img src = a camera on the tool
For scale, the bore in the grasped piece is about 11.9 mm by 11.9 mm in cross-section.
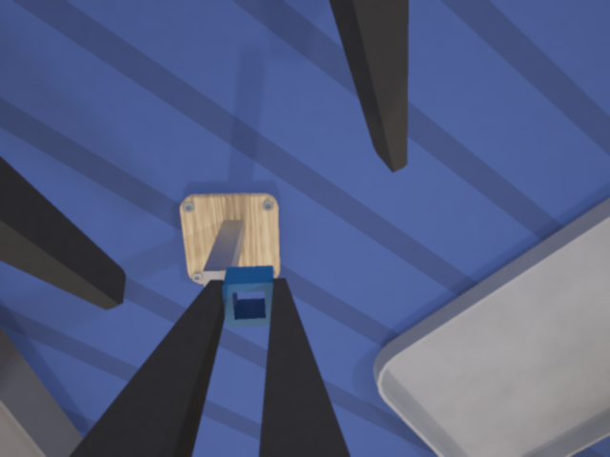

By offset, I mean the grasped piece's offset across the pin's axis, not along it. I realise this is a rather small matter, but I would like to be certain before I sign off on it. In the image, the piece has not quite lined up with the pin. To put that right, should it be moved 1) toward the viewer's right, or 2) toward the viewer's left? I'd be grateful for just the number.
2

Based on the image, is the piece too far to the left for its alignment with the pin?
No

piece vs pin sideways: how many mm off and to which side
14.0 mm, right

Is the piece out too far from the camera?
No

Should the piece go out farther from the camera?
Yes

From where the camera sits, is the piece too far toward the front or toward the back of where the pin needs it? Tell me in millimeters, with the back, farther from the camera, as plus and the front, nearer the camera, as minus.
-5.0 mm
